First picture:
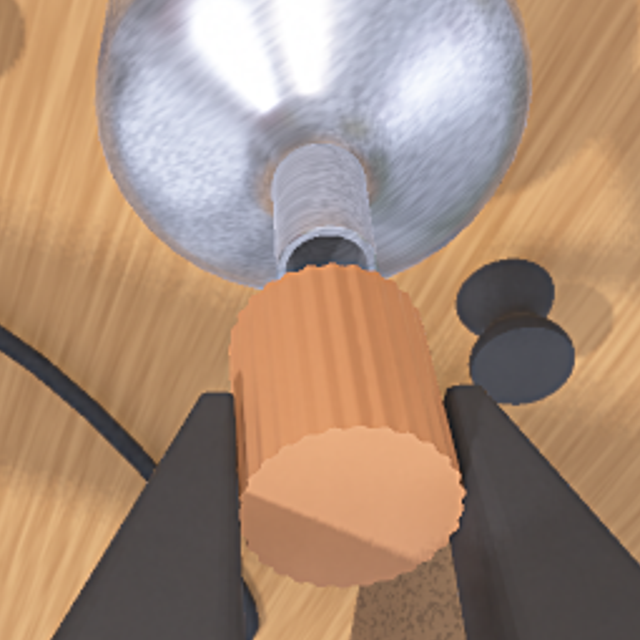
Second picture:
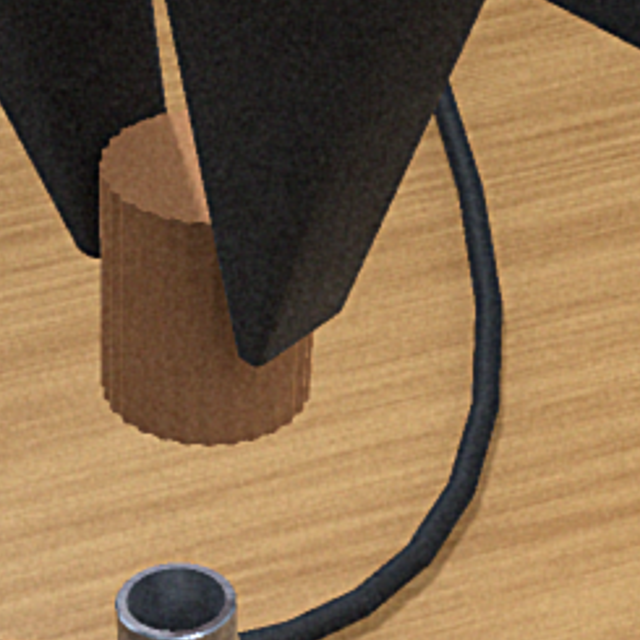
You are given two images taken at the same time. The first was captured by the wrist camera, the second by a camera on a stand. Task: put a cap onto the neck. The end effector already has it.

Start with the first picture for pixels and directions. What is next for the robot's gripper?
Swing the cap's rear end 2° left and 2° to the far side, pivoting on its leading end. Shift the cap 0.8 mm right and 6.4 mm to the far side. Then slide it straight on.
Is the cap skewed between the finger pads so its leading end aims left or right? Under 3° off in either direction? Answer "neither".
neither
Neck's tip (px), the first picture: (326, 270)
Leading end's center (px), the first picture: (326, 346)
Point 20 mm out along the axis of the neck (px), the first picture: (337, 386)
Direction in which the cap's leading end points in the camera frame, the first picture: [-0.03, -0.69, 0.73]
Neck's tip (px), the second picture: (175, 599)
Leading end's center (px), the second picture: (206, 384)
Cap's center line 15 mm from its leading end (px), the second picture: (209, 245)
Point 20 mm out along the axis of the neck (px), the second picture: (165, 430)
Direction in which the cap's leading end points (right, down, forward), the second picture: [-0.04, 0.75, 0.66]
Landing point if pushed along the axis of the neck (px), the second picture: (214, 563)
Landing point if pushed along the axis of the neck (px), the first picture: (315, 223)
